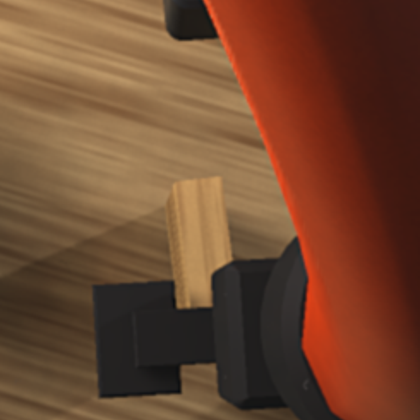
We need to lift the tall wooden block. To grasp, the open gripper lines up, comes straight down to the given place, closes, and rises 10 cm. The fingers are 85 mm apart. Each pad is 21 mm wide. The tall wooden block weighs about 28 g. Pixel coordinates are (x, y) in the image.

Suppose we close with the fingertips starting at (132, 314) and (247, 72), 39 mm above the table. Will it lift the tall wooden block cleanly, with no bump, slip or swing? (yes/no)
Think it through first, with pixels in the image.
Way in: clear.
The fingers overlap it by 38 mm from their tips.
They meet a corner or a slope.
That's too steep for friction to hold.
Answer: no
